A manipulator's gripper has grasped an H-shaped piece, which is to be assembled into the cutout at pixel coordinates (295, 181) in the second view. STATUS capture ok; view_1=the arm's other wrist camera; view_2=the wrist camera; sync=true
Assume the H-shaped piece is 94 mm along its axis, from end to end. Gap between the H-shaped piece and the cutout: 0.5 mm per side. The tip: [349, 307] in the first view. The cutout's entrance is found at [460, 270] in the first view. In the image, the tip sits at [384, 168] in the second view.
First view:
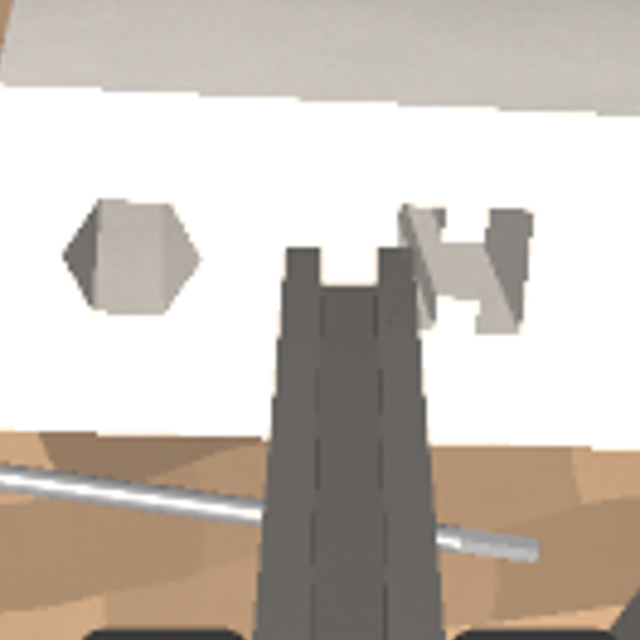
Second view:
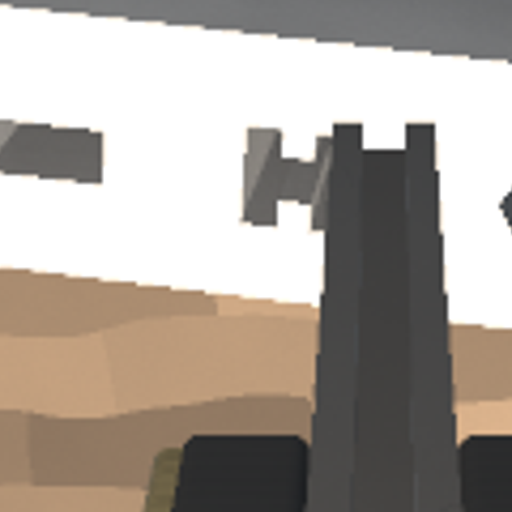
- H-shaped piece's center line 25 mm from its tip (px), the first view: [349, 429]
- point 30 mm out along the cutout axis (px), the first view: [515, 417]
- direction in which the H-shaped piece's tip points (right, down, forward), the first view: [0.00, -0.26, 0.97]
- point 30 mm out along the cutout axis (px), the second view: [255, 297]
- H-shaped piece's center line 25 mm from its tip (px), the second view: [384, 266]
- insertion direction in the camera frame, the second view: [0.10, -0.29, 0.95]
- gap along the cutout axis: 0.14 cm
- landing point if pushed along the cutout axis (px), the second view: [385, 163]
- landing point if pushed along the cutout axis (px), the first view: [347, 301]
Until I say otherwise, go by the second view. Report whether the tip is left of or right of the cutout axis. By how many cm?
0.98 cm right
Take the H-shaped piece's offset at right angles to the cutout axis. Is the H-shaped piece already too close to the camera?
Yes
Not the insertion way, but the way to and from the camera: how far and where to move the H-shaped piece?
5.6 mm farther from the camera
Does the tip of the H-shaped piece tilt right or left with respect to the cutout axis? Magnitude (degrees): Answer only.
6° left
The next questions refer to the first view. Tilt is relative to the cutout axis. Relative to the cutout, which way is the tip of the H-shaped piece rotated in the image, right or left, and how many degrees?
Right, 5 degrees
